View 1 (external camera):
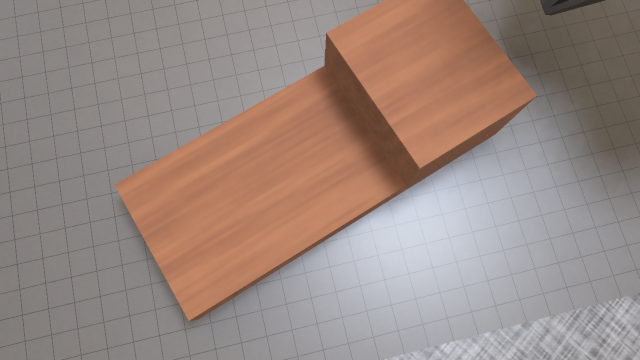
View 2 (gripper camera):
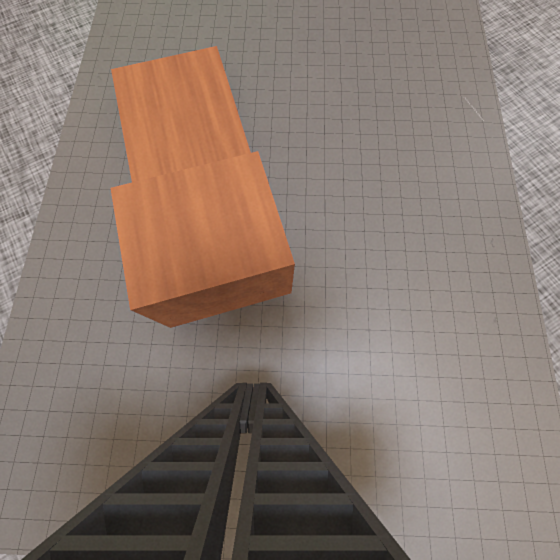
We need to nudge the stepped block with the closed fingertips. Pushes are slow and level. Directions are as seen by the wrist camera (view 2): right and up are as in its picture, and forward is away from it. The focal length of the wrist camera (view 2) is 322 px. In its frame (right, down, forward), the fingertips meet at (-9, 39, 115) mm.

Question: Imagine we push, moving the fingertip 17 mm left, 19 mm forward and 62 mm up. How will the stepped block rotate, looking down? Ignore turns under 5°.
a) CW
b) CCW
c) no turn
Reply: c

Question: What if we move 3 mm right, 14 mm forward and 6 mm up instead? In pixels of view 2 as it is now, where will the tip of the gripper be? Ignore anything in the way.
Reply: (262, 361)
